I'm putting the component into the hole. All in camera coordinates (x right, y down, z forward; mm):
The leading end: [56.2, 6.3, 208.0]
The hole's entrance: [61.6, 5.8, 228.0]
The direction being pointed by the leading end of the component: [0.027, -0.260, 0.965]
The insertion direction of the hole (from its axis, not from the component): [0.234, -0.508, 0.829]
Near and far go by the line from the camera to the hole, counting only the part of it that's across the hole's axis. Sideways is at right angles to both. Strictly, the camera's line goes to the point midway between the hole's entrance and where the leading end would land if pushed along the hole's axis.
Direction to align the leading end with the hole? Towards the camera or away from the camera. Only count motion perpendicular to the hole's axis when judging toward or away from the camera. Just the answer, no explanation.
Away
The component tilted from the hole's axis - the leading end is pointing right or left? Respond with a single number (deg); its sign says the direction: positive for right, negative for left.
-13
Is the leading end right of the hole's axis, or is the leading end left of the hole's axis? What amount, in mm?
0.1 mm right
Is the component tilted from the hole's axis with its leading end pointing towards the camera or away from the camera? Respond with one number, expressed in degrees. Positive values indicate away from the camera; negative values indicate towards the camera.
15
